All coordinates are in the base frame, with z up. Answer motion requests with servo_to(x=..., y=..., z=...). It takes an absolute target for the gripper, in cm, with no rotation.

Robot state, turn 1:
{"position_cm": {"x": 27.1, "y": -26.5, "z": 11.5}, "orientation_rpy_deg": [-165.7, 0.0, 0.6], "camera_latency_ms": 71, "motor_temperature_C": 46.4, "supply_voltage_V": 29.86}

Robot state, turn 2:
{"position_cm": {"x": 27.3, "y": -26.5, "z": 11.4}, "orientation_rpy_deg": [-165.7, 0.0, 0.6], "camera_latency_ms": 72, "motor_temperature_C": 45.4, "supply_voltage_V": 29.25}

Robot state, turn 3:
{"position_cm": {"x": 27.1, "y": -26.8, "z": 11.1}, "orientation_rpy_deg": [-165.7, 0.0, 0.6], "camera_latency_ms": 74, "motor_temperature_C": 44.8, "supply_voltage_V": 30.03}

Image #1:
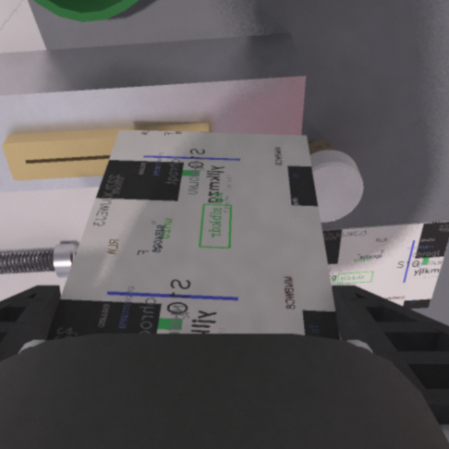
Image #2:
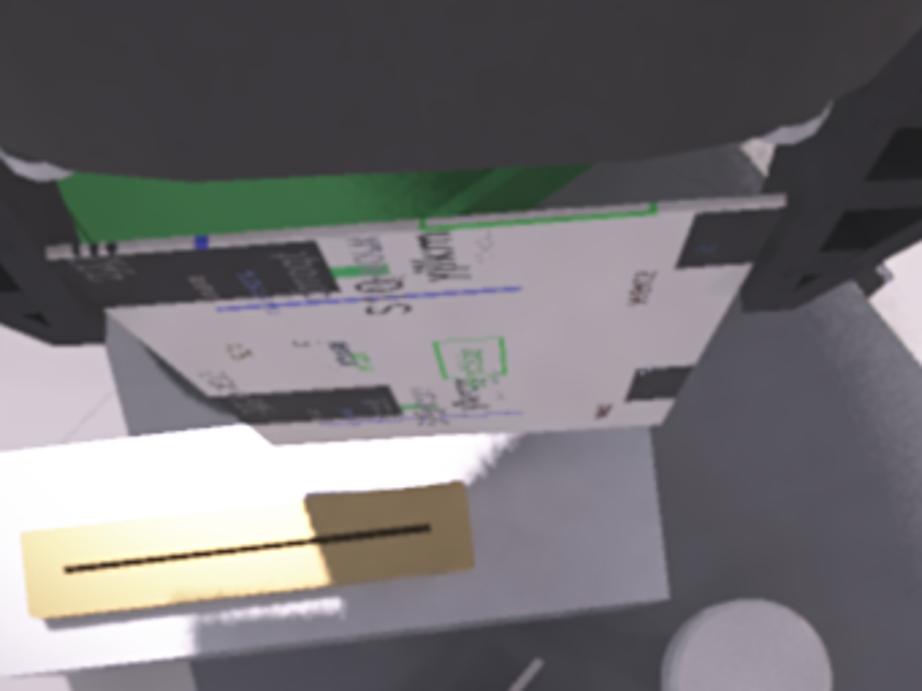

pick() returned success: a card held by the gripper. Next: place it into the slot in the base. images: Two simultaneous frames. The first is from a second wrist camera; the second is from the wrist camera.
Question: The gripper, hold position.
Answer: servo_to(x=27.1, y=-26.8, z=11.1)
